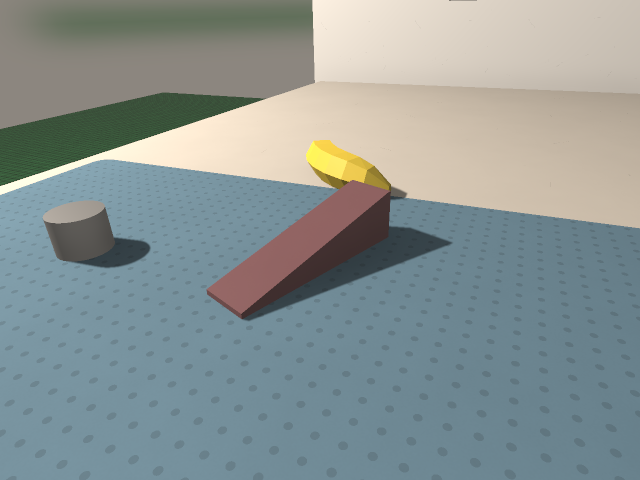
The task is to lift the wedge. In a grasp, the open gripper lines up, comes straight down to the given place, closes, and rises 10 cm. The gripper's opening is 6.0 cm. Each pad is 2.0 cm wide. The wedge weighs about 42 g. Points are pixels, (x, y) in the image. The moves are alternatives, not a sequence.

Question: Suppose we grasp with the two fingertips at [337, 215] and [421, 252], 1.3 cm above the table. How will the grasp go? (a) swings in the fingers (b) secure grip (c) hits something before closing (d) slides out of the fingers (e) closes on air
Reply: c

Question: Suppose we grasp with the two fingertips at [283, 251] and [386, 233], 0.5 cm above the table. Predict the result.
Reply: A finger hits the wedge on the way in.

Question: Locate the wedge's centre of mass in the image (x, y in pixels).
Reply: [325, 237]

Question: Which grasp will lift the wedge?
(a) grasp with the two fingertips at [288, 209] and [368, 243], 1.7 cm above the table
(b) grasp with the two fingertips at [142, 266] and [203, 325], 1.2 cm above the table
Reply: (a)

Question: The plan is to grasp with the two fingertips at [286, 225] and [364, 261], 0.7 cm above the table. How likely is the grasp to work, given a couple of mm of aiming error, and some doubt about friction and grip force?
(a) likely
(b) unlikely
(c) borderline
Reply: a

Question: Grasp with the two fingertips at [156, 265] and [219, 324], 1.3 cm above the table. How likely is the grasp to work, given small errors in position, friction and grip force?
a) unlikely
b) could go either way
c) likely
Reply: a
